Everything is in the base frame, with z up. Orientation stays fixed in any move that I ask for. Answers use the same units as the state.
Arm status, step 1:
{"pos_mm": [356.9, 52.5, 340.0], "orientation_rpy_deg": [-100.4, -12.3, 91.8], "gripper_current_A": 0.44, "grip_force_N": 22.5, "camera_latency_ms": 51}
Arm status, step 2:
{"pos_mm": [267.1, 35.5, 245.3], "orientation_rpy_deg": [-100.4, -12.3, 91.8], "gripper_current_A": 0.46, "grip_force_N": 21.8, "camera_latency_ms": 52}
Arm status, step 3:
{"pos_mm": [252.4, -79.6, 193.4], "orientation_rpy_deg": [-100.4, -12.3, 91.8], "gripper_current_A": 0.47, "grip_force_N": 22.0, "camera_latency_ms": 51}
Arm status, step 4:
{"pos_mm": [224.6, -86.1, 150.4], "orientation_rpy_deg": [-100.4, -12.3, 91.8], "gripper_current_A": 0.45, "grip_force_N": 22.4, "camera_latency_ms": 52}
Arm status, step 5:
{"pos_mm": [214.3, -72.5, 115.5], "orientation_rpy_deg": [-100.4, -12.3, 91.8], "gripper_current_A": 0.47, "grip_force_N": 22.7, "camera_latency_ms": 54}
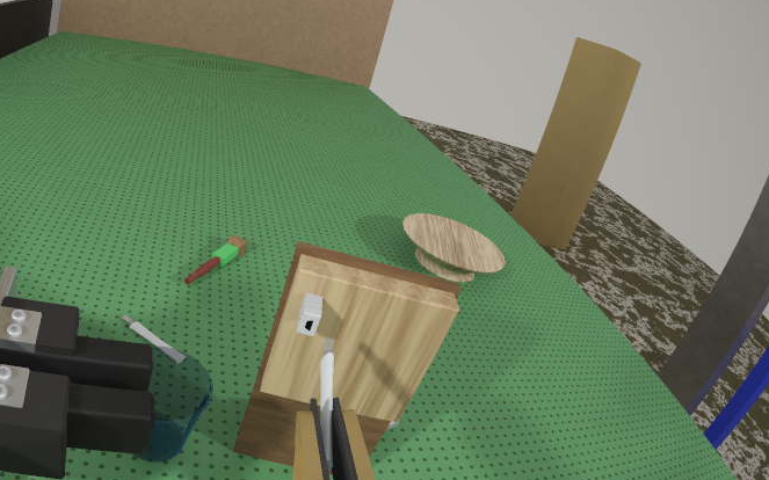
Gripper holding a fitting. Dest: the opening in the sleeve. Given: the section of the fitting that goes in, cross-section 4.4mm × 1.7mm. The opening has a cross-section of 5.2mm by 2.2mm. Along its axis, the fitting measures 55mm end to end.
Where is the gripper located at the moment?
[214.3, -72.5, 115.5]
